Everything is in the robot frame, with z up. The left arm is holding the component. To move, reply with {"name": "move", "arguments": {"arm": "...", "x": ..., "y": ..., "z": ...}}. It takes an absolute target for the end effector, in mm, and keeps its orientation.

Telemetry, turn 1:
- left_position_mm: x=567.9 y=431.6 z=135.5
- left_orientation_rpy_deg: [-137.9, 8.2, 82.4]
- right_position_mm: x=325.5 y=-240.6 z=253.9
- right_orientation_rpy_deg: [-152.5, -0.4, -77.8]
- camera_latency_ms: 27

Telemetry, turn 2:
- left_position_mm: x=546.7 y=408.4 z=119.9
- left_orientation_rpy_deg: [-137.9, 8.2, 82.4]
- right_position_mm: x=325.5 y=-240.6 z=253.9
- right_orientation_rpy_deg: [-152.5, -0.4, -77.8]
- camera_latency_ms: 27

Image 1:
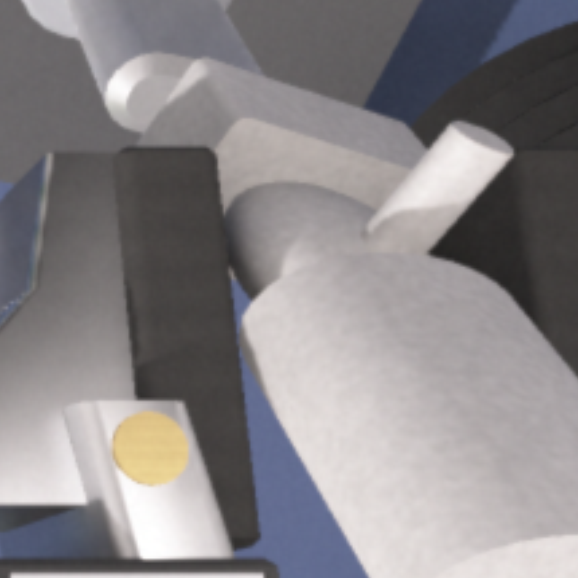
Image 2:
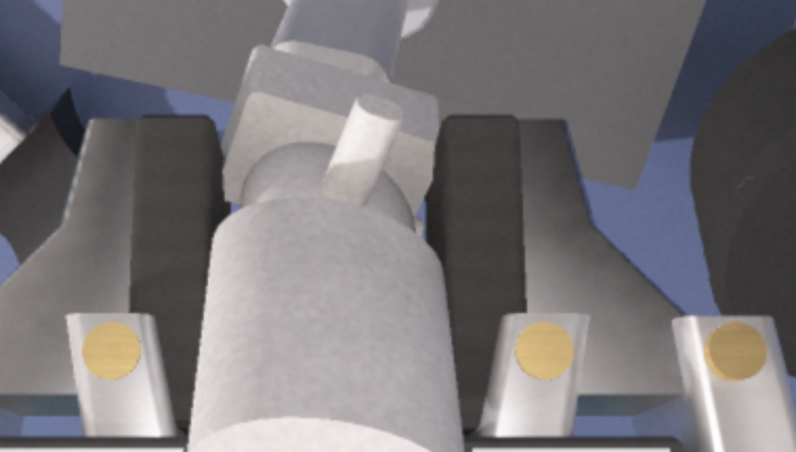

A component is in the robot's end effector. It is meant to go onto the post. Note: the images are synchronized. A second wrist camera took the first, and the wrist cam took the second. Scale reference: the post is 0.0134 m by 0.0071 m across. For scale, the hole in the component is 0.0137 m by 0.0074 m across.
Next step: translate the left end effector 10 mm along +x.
{"name": "move", "arguments": {"arm": "left", "x": 556.7, "y": 408.4, "z": 119.9}}
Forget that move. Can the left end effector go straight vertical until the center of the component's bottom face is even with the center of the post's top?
{"name": "move", "arguments": {"arm": "left", "x": 546.7, "y": 408.4, "z": 109.7}}
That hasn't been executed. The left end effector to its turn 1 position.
{"name": "move", "arguments": {"arm": "left", "x": 567.9, "y": 431.6, "z": 135.5}}
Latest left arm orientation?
[-137.9, 8.2, 82.4]
